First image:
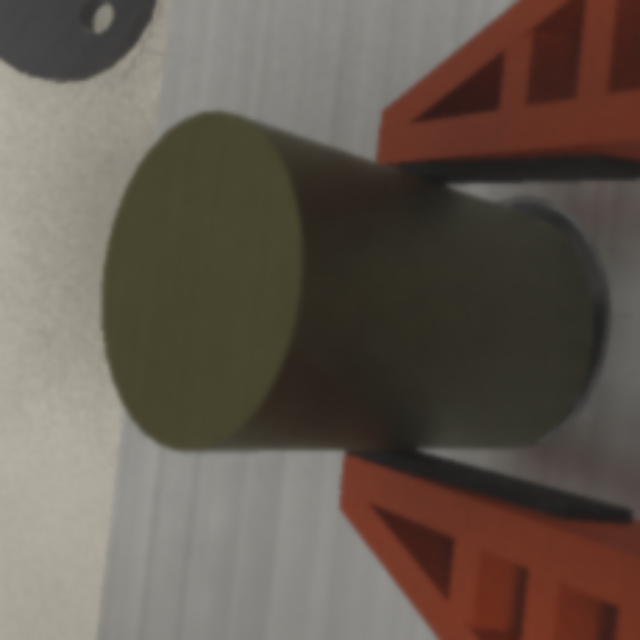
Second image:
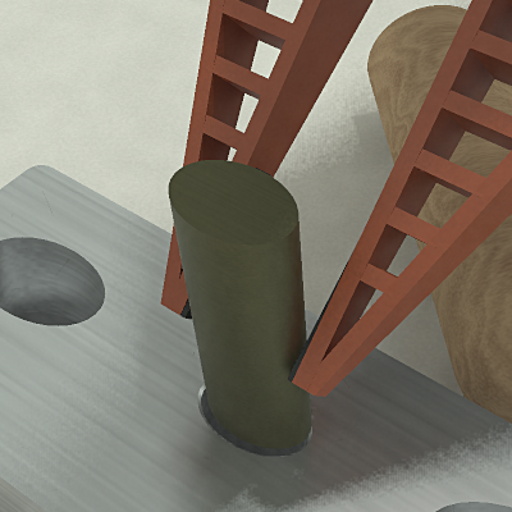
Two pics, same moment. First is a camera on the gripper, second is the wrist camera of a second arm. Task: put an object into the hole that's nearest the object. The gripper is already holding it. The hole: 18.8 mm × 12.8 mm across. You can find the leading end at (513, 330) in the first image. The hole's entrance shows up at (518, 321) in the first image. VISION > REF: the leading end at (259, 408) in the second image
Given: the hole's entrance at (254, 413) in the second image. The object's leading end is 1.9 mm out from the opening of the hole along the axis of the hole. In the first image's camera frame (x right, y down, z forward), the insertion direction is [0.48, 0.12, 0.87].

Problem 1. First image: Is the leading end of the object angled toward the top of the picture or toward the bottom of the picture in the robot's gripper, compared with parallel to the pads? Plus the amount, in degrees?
down, 1°
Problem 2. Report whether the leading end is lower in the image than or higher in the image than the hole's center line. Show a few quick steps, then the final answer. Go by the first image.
Leading end at (513, 330), hole at (518, 321)
Gap along the axis ≈ 1.9 mm
Pushed straight in, it lands at (518, 331)
Its miss has a component of 10.5 px toward the bottom of the picture
Scale that way ≈ 12.85 px/mm
Offset = 10.5 / 12.85 = 0.8 mm
Final answer: lower
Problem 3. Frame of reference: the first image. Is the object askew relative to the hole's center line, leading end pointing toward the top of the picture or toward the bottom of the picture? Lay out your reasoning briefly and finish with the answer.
Leading end at (513, 330)
30 mm back along its center line: (344, 303)
If it were straight, that would be at (405, 318)
The difference has a component of 16.9 px toward the top of the picture
At about 16.41 px/mm, that's 16.9 / 16.41 = 1.0 mm
Its rear end leans asin(1.0 / 30) = 2° that way, so its leading end points toward the bottom of the picture
Final answer: down
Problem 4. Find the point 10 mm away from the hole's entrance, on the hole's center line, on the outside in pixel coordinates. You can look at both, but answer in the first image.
(488, 316)
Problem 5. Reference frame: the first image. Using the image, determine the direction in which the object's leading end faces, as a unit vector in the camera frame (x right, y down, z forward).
[0.59, 0.14, 0.80]
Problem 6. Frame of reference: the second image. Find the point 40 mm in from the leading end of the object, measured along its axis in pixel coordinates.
(237, 242)
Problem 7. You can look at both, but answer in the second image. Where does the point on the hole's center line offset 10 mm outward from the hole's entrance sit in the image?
(255, 372)
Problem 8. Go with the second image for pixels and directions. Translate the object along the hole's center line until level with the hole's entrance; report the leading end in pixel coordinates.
(258, 415)
